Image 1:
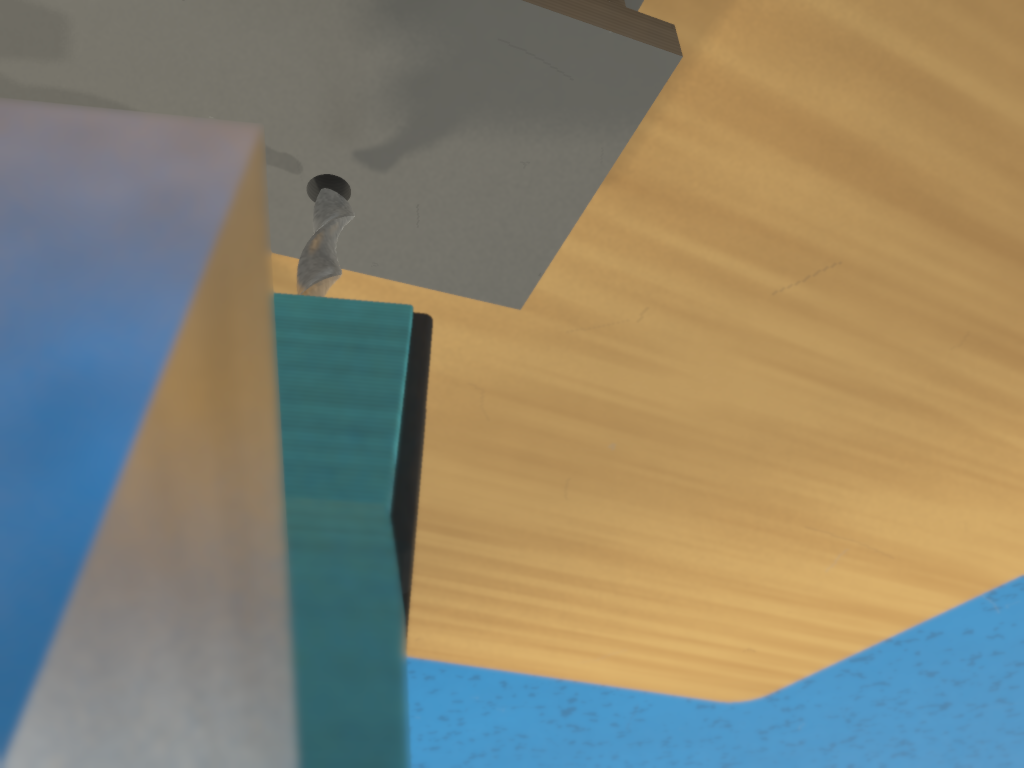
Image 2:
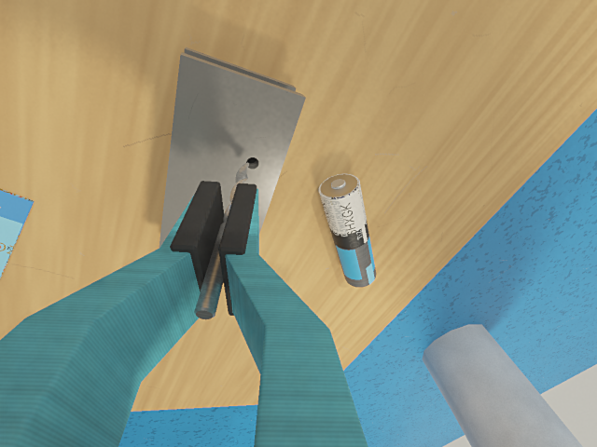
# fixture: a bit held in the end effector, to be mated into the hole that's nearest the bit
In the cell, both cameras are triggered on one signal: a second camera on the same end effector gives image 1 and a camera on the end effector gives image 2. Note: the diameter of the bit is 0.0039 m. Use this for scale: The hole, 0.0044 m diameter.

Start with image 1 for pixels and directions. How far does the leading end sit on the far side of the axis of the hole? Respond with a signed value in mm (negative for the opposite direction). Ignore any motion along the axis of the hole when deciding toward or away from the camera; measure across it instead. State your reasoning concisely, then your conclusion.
Image 1: leading end at x=336, y=202, hole at x=328, y=190
Image 2: leading end at x=245, y=166, hole at x=252, y=163
Let g be the gap along the axis, d the offset away from image 1's camera, and s the offset to the right in image 1
s ≈ 0.8 mm
In image 1 it looks 1.0 mm out along the axis: 0.68 g + 0.73 d = 1.0
In image 2 it looks -2.7 mm across the axis (right is positive): 0.96 d + 0.27 s = -2.7
Solving: g = 4.7 mm, d = -3.0 mm
So: -3.0
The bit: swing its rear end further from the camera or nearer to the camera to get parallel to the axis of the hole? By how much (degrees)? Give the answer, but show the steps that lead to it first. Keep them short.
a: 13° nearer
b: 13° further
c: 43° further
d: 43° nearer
If it were straight, the bit would be seen about 44° from end-on
It's seen about 31° from end-on
Its rear end leans 44 - 31 = 13° nearer to the camera, so its leading end points further from the camera
So: b
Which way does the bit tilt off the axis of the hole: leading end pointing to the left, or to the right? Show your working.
Leading end at x=336, y=202
10 mm back along its center line: x=322, y=260
If it were straight, that would be at x=331, y=280
The difference has a component of 10.7 px to the left
At about 11.5 px/mm, that's 10.7 / 11.5 = 0.9 mm
Its rear end leans asin(0.9 / 10) = 5° that way, so its leading end points to the right
So: Right
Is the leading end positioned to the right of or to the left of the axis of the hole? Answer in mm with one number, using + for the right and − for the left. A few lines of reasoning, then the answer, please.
Leading end at x=336, y=202, hole at x=328, y=190
Gap along the axis ≈ 4.7 mm
Pushed straight in, it lands at x=338, y=168
Its miss has a component of 8.5 px to the right
Scale that way ≈ 10.26 px/mm
Offset = 8.5 / 10.26 = 0.8 mm
So: 0.8
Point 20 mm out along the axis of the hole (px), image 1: x=317, y=347
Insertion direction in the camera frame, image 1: [-0.06, -0.81, 0.58]
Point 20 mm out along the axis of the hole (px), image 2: x=259, y=192
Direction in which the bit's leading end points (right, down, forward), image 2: [-0.01, -0.65, 0.76]
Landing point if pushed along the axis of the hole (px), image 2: x=243, y=160
